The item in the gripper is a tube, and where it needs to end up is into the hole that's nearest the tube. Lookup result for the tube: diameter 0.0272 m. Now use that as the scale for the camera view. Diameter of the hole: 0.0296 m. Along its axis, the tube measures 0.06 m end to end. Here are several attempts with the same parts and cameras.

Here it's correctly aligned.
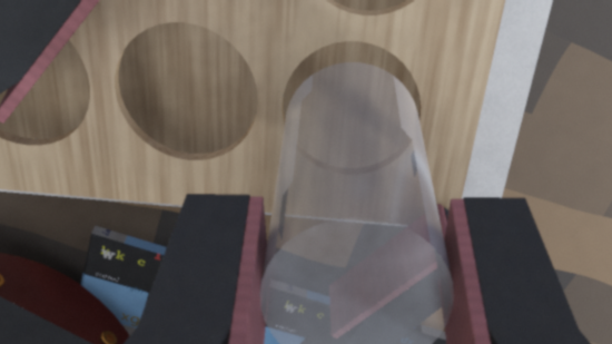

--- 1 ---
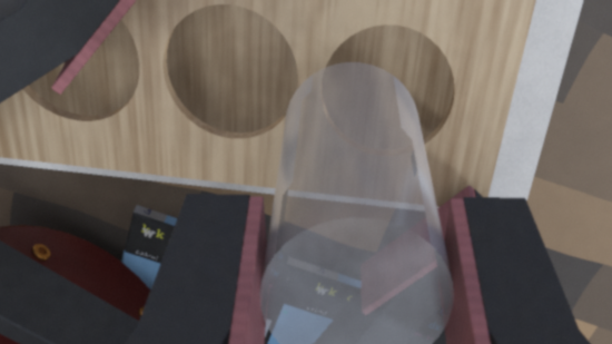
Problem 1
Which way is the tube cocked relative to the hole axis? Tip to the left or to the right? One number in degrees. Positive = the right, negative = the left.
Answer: -3

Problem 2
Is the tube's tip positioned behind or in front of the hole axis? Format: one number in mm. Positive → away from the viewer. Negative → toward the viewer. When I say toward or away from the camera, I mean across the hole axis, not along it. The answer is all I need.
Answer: +1.0

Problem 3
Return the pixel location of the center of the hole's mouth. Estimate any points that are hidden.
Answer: (387, 93)

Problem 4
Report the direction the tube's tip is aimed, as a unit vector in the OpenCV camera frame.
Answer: [-0.02, -0.62, 0.79]

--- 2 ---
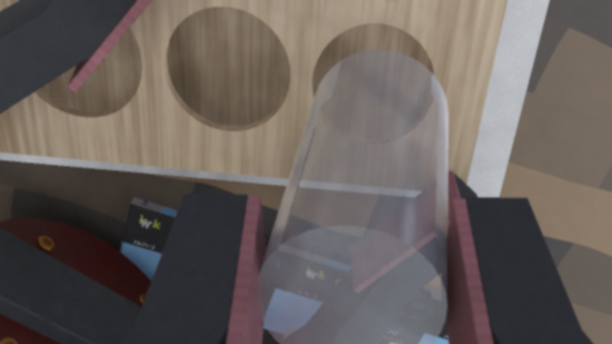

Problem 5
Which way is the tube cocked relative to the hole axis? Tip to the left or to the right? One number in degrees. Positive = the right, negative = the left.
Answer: +7

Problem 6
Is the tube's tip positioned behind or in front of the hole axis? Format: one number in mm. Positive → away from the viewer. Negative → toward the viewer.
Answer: -5.8

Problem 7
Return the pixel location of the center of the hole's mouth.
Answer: (373, 87)

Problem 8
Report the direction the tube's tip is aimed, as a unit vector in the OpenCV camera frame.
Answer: [0.09, -0.66, 0.75]

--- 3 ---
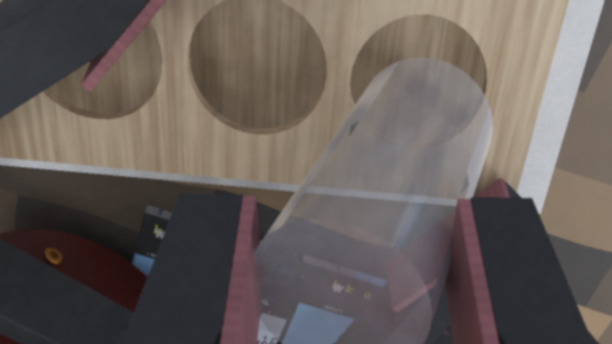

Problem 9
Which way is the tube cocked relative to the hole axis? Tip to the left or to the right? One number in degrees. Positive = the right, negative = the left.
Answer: +17

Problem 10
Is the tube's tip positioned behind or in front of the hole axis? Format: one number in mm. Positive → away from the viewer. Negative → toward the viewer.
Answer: +2.0

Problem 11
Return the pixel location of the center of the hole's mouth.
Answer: (418, 85)

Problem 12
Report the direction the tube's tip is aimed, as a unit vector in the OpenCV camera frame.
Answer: [0.28, -0.62, 0.74]
